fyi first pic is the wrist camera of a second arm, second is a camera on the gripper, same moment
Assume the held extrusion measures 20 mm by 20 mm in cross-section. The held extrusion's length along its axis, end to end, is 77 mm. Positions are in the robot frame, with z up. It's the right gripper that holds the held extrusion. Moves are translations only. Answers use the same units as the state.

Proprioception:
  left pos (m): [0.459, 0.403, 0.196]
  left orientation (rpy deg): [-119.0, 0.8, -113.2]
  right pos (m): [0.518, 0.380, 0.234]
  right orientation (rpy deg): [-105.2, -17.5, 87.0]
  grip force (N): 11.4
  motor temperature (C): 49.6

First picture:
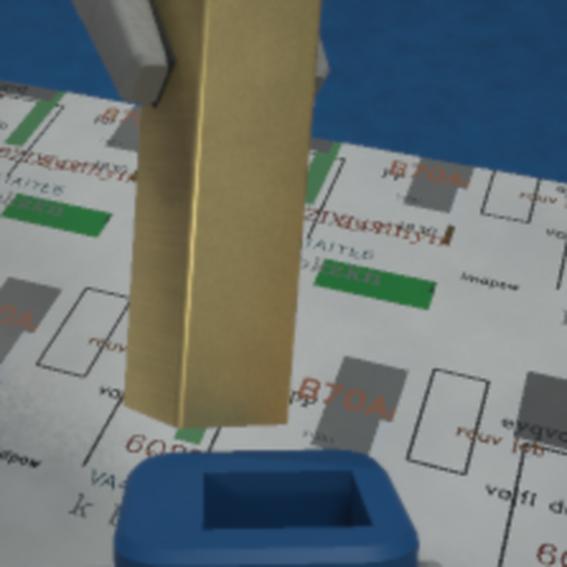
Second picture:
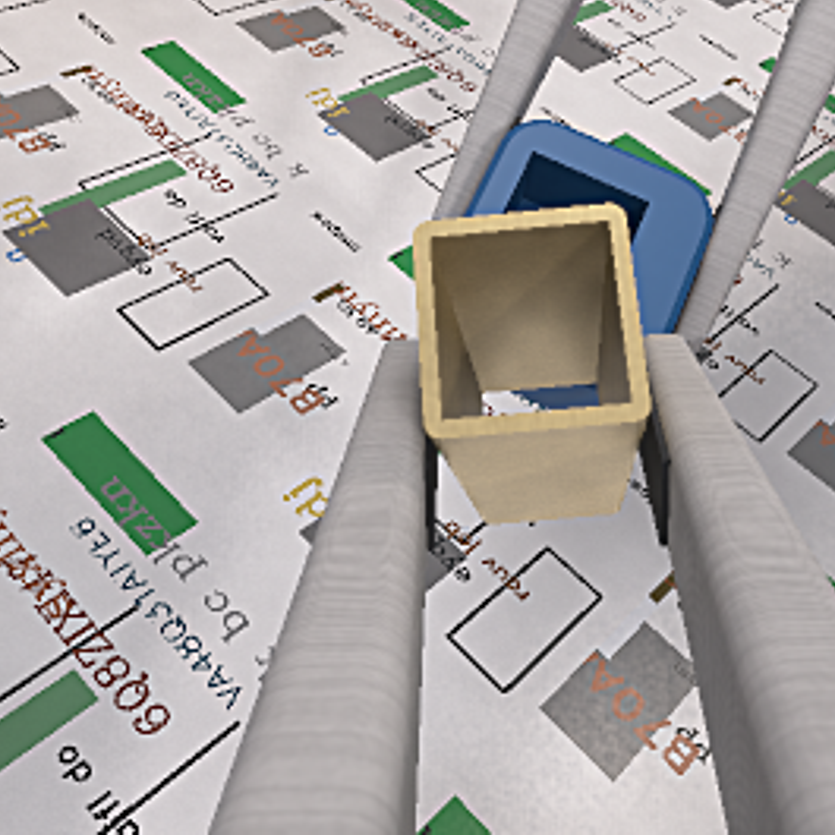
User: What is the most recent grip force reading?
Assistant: 11.4 N
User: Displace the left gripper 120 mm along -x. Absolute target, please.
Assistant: [0.339, 0.403, 0.196]
